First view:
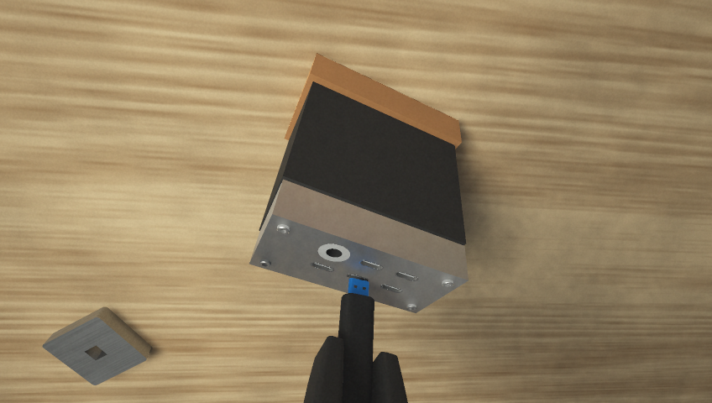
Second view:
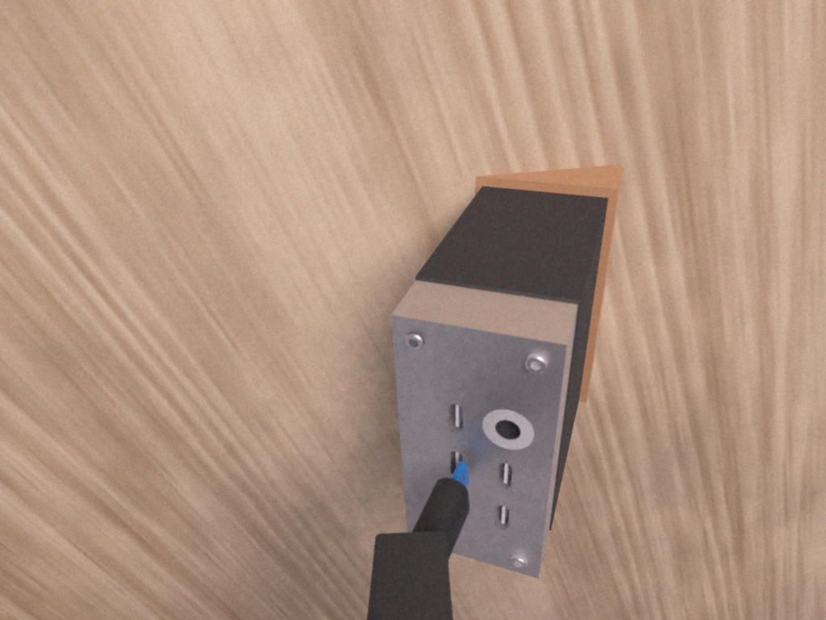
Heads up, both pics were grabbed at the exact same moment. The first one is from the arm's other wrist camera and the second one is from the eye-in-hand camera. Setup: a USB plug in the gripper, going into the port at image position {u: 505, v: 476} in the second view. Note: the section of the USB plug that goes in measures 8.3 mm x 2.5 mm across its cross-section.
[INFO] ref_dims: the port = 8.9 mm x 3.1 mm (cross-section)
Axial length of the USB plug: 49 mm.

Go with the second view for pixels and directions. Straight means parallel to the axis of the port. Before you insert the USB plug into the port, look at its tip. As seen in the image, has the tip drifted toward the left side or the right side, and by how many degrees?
The right side, 3 degrees

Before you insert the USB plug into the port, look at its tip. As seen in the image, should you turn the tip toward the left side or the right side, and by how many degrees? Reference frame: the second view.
The left side, 3 degrees

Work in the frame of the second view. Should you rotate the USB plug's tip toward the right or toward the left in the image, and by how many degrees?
Toward the left, 3°

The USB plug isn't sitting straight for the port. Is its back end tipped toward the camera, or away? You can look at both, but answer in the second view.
Away

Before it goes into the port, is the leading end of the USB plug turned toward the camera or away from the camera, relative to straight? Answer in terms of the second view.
toward

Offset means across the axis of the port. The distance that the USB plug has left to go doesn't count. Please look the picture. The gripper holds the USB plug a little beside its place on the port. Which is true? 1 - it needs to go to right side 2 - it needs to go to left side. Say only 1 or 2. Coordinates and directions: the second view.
1
